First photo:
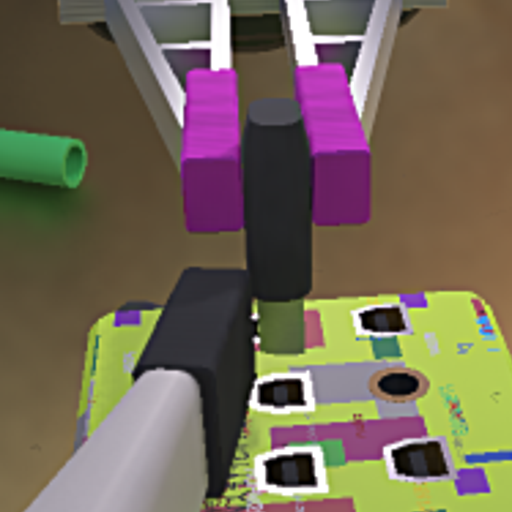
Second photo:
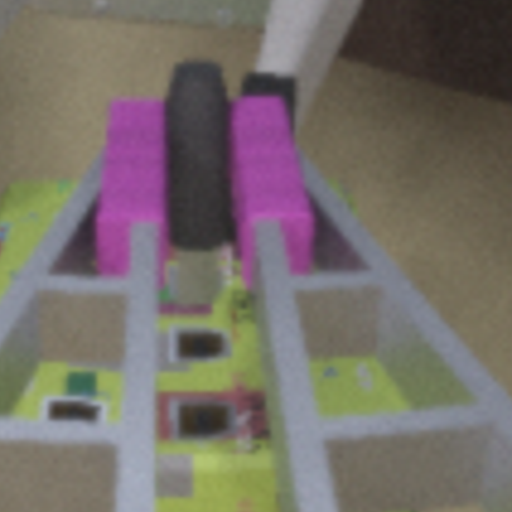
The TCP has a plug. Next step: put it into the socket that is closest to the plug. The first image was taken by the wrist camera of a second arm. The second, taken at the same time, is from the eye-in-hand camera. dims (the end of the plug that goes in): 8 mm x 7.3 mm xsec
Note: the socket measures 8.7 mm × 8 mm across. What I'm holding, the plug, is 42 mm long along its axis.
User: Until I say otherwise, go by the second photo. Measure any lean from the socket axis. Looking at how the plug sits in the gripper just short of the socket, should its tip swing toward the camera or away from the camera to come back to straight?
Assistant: Its tip should swing 3.6° away from the camera.

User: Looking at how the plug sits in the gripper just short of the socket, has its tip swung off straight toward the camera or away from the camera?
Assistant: Its tip has swung 3.6° toward the camera.

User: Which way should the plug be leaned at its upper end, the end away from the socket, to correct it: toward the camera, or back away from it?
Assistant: Toward the camera
